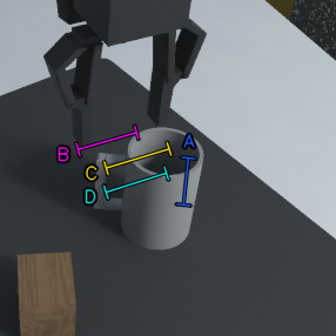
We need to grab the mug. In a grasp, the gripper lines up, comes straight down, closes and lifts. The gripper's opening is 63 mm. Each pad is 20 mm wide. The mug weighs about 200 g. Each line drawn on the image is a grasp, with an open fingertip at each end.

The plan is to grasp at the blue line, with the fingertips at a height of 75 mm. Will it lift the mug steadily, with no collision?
No.
